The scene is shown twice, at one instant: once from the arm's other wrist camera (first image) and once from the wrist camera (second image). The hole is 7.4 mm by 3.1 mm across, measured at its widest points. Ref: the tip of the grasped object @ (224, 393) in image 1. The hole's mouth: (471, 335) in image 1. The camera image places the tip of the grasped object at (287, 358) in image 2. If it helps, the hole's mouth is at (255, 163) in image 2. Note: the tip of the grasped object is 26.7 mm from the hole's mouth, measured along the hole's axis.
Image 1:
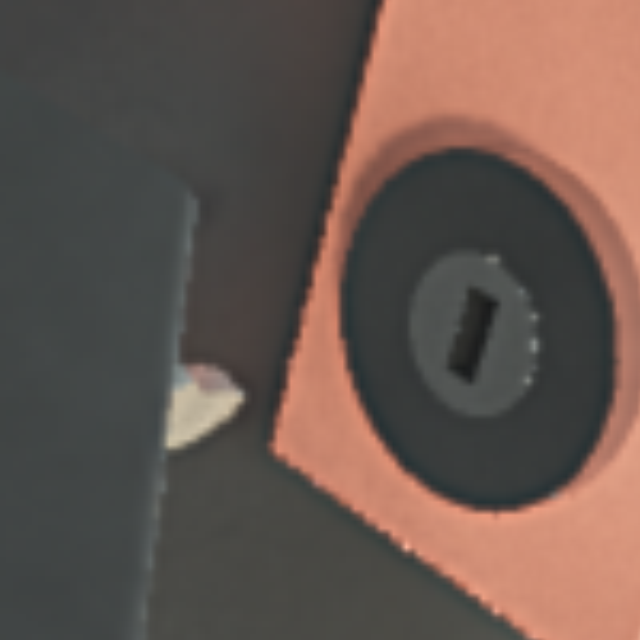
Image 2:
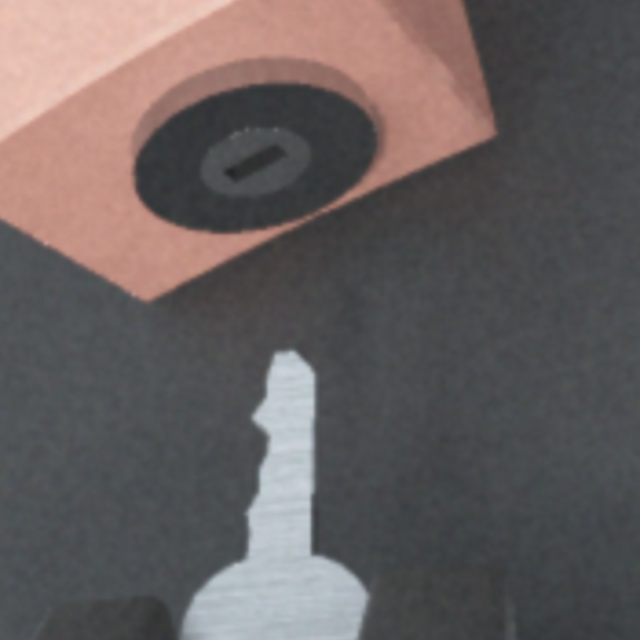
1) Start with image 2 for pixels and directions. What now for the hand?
Tilt the grasped object's back end 11° to the right, pivoting on its leading end. Twist it 17° anticlockwise, as seen from its back end. Then push it straight in.
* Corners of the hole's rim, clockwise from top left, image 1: (470, 283), (499, 301), (473, 386), (445, 367)
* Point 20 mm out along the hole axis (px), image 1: (291, 376)
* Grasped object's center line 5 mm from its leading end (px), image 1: (179, 399)
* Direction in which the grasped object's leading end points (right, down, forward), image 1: [0.49, -0.20, 0.85]
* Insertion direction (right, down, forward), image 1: [0.63, -0.27, 0.73]
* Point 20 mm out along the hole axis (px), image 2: (279, 306)
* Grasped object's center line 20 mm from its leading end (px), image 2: (281, 533)
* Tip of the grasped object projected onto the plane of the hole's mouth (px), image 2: (254, 162)
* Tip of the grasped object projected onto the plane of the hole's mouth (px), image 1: (474, 336)
